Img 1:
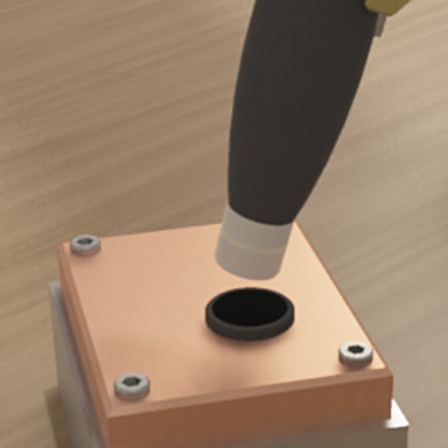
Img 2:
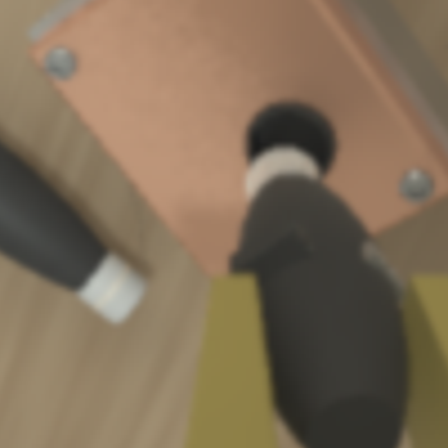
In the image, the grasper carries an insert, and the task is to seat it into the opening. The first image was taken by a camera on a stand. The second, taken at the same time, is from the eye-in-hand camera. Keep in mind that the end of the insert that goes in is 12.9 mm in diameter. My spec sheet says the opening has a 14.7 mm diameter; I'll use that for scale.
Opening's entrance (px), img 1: (249,307)
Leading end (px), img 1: (246,264)
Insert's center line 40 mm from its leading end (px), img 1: (301,66)
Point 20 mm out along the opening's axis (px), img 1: (248,214)
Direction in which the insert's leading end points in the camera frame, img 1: [-0.24, 0.86, 0.46]
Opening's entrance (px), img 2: (289,149)
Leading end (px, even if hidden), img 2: (282,183)
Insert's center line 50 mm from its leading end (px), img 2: (320,313)
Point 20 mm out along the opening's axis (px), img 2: (274,200)
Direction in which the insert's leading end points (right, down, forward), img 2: [-0.01, -0.27, 0.96]
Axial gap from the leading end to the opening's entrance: 10 mm
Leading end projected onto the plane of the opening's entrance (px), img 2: (290,157)
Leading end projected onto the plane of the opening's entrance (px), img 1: (247,311)
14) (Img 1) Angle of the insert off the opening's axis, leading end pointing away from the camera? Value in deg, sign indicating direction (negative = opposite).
-1
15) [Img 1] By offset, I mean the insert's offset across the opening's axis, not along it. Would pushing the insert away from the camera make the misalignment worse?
No
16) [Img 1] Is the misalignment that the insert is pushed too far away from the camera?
No
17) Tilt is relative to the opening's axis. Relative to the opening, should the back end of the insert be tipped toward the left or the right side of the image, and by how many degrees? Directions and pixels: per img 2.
Toward the left side, 11 degrees
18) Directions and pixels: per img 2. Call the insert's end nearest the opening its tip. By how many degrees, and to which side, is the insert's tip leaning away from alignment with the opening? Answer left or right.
11 degrees, left
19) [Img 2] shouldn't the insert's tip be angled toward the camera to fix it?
yes
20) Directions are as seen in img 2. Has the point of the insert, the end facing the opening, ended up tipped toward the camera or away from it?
Away from it
